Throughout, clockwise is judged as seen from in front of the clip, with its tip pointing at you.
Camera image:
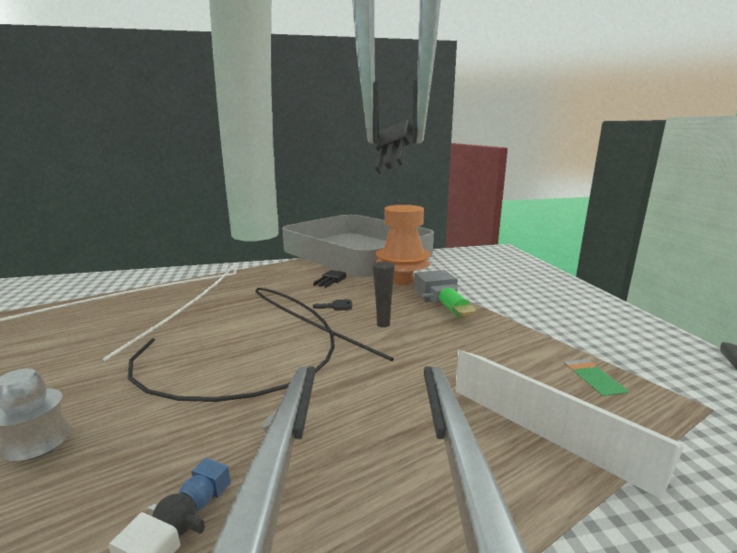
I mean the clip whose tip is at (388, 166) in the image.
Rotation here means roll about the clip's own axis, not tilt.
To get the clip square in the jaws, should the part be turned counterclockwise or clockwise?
clockwise
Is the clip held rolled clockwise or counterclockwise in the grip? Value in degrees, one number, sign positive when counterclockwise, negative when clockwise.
+24
